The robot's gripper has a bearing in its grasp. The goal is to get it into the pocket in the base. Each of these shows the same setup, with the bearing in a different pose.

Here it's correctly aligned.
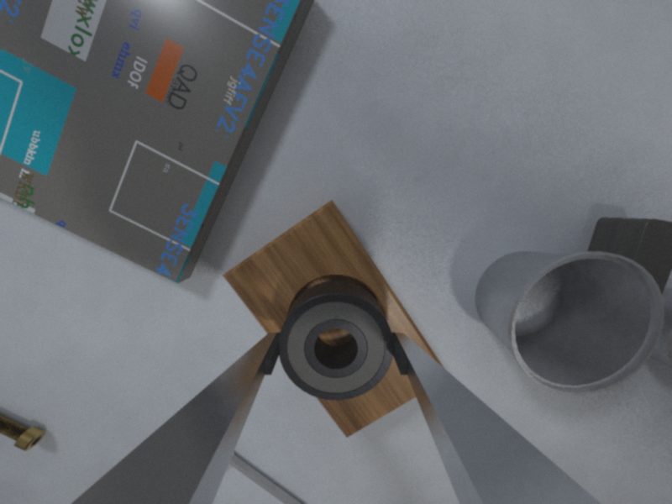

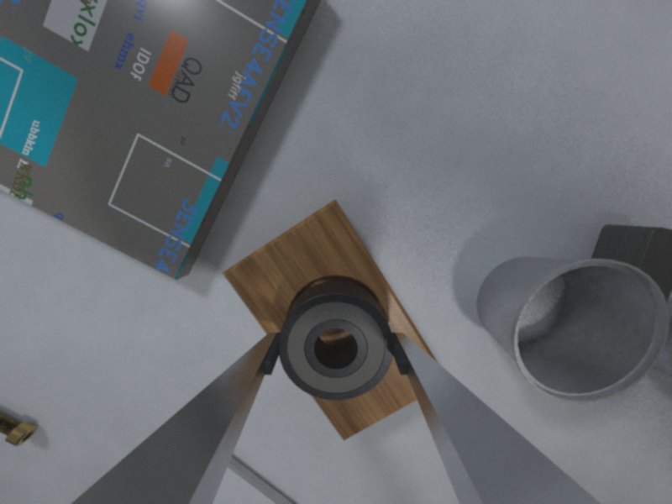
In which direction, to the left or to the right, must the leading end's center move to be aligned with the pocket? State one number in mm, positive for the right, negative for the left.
0.0

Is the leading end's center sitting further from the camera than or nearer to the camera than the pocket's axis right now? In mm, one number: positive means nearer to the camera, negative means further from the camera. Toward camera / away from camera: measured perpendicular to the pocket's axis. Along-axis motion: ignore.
-0.1

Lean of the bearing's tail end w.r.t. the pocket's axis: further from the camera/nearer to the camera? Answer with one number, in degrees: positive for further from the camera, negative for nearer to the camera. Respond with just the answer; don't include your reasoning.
0
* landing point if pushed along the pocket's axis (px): (336, 323)

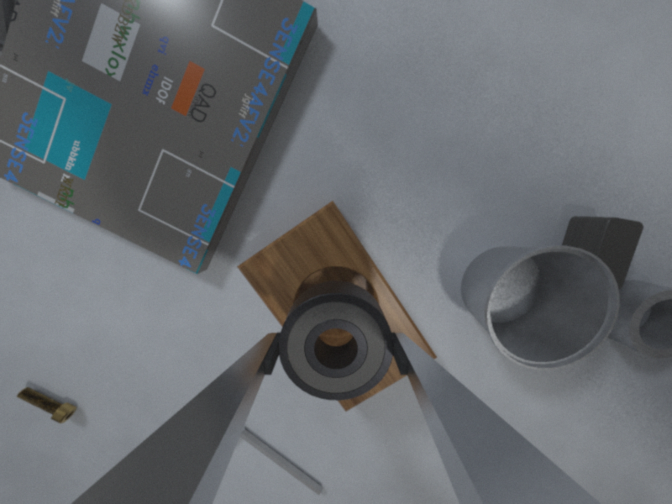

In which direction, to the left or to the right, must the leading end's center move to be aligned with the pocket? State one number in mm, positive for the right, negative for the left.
-0.1

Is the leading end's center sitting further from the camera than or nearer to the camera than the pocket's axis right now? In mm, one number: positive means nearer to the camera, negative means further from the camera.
-0.1

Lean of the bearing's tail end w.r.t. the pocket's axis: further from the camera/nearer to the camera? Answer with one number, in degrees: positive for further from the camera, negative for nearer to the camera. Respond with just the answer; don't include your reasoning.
0
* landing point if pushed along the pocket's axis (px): (336, 308)

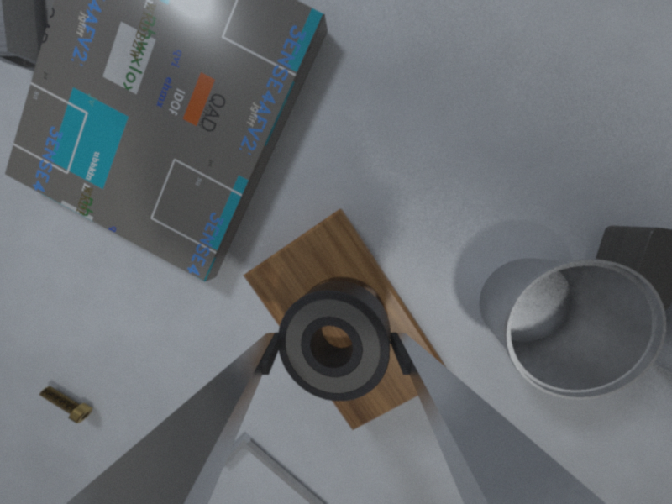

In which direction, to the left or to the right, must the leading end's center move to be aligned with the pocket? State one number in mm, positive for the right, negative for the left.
0.5

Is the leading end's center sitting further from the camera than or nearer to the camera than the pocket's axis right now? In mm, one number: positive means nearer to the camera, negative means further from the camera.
2.8

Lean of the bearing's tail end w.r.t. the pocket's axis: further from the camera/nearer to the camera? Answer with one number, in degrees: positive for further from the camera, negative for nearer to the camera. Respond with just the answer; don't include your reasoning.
-1
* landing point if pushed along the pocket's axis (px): (342, 314)

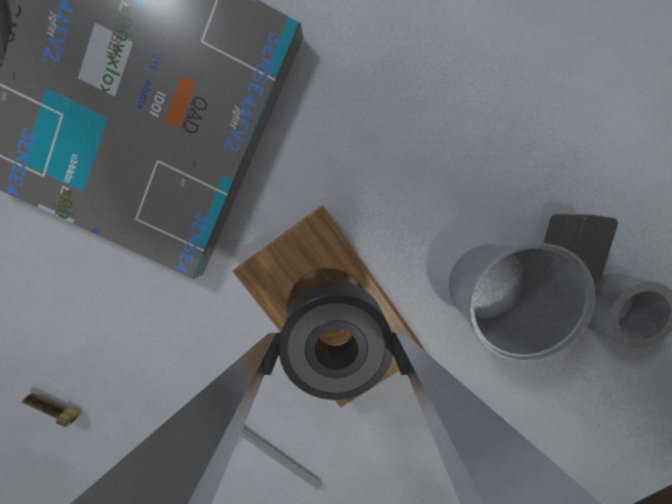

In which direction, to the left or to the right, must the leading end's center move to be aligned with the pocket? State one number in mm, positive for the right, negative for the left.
-3.5

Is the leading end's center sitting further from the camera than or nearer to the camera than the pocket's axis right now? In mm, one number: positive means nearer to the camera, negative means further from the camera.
2.2

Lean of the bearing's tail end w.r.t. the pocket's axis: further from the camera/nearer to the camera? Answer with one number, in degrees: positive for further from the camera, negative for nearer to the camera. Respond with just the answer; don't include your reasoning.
1
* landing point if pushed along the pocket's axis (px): (335, 304)

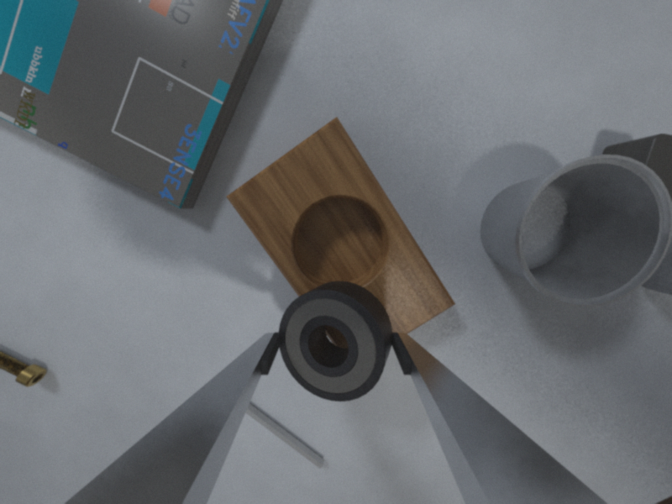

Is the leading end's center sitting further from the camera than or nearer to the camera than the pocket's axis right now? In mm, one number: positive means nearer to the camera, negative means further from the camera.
-32.8

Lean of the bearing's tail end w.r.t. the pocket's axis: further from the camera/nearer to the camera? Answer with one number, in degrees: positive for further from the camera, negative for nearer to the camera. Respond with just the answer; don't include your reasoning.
-5
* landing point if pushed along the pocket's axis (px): (341, 319)

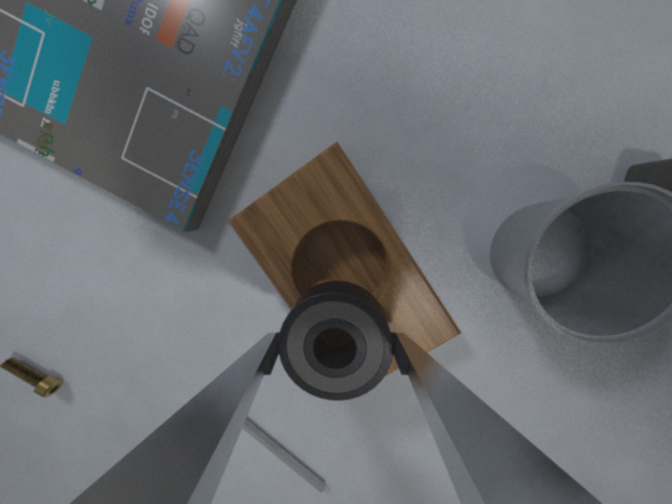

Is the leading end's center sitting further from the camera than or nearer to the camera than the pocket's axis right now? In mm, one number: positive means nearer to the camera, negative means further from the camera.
-22.5

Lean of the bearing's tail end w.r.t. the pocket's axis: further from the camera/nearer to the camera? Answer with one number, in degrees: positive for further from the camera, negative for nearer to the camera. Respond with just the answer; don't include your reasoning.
0
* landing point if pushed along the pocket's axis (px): (338, 322)

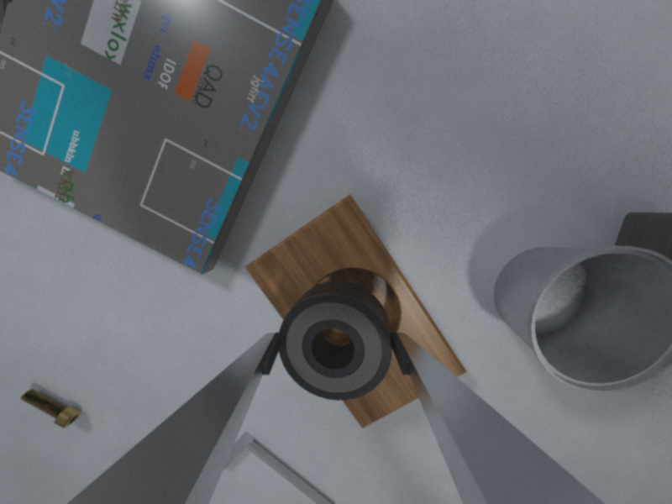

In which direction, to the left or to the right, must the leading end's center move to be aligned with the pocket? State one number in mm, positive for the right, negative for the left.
5.5

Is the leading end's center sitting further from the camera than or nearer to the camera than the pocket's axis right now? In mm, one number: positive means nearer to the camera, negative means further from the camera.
-2.4

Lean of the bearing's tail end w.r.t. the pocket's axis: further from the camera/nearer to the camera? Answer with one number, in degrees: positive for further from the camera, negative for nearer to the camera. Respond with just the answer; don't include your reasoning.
1
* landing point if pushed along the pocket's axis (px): (340, 319)
